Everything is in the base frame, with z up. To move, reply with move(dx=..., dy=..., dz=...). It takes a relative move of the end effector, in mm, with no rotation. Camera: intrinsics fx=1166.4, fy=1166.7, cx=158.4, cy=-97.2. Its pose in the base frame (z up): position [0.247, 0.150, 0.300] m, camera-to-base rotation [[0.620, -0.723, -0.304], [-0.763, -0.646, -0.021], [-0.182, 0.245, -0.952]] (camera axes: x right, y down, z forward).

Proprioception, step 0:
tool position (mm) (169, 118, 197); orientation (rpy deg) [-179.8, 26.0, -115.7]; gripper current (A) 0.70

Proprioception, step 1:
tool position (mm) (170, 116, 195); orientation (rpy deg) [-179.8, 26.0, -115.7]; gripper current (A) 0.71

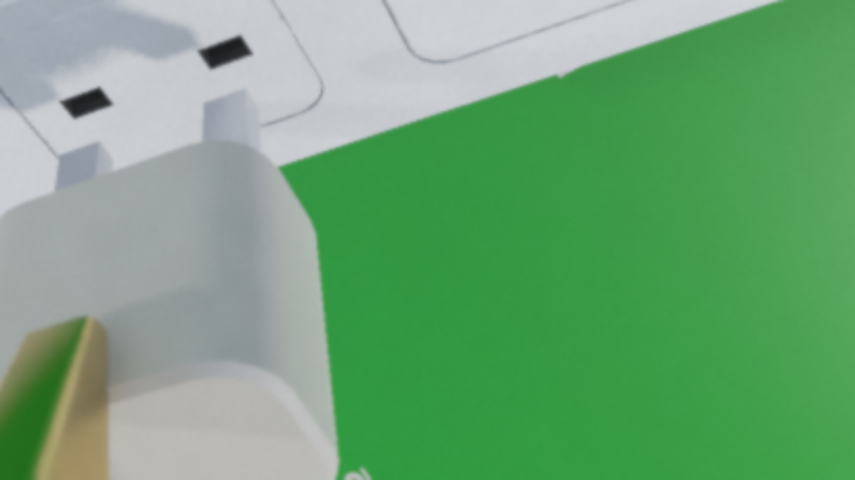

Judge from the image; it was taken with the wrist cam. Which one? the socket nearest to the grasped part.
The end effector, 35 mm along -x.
move(dx=-35, dy=0, dz=0)
